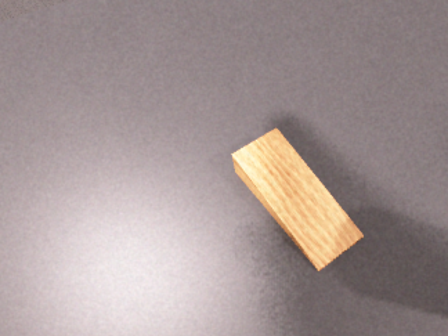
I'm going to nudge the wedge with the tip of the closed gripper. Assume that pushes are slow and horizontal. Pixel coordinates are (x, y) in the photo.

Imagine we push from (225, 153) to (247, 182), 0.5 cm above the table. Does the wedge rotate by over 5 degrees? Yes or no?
Yes
